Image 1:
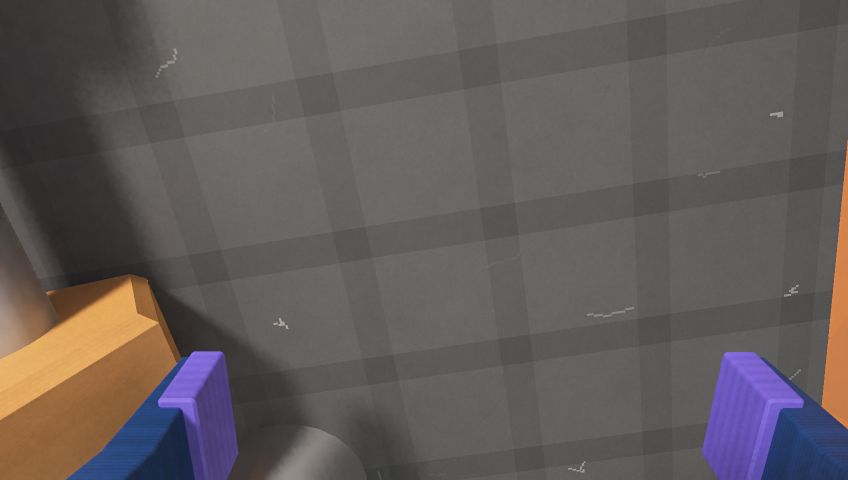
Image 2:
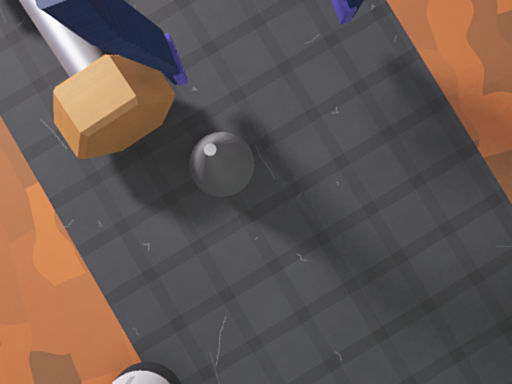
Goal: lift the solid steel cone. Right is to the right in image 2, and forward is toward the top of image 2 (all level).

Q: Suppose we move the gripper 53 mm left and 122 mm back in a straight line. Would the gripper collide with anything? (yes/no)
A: yes
